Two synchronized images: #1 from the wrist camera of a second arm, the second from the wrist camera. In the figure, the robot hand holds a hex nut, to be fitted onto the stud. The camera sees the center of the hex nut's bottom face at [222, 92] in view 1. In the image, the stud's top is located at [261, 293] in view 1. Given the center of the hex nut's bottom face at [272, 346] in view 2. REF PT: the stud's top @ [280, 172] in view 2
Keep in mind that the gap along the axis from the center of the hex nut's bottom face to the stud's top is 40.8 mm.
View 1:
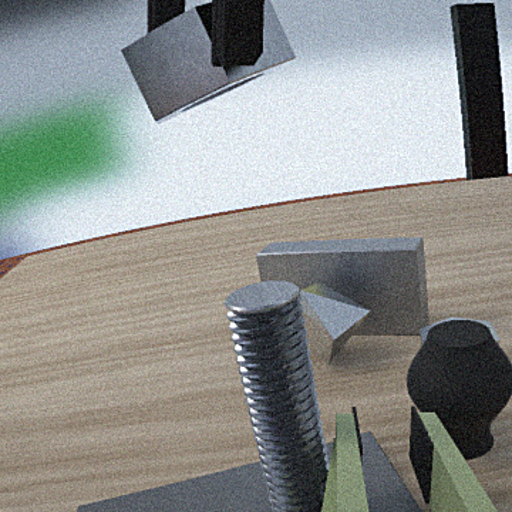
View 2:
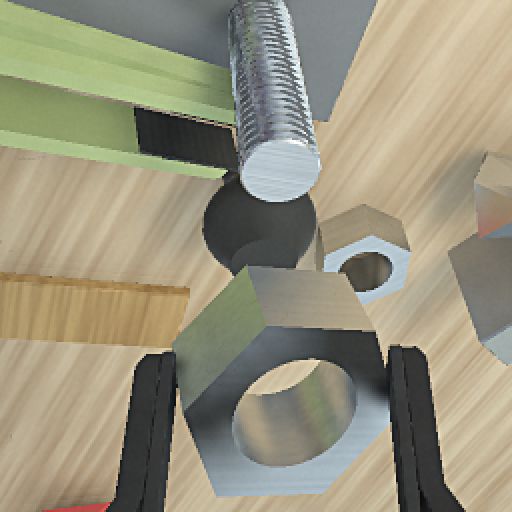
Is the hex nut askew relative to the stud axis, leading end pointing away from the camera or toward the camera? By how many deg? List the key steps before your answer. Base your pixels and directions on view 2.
If it were straight, the hex nut would be seen about 52° from end-on
It's seen about 40° from end-on
Its tail end leans 52 - 40 = 12° toward the camera, so its leading end points away from the camera
Answer: away, 12°
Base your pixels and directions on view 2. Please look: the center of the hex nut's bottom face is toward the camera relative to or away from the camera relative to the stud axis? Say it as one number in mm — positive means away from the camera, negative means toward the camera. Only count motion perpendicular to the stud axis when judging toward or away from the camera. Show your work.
View 2: leading end at [272, 346], stud at [280, 172]
View 1: leading end at [222, 92], stud at [261, 293]
Let g be the gap along the axis, d the offset away from view 2's camera, and s the offset to the right in view 2
s ≈ -4.5 mm
In view 2 it looks 24.2 mm out along the axis: 0.65 g + 0.76 d + 0.02 s = 24.2
In view 1 it looks 36.6 mm out along the axis: 0.94 g + 0.16 d + 0.3 s = 36.6
Solving: g = 40.9 mm, d = -3.0 mm
Answer: -3.0
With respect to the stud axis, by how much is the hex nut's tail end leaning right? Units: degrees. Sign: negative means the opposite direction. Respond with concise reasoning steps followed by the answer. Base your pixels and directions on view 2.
Leading end at [272, 346]
10 mm back along its center line: [289, 394]
If it were straight, that would be at [278, 408]
The difference has a component of 12.1 px right
At about 7.6 px/mm, that's 12.1 / 7.6 = 1.6 mm
Its tail end leans asin(1.6 / 10) = 9° that way, so its leading end points left
Answer: 9
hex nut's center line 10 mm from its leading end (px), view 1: [199, 42]
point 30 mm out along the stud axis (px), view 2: [297, 296]
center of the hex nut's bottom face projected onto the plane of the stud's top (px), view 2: [255, 163]
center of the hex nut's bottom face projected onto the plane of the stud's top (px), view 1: [260, 303]
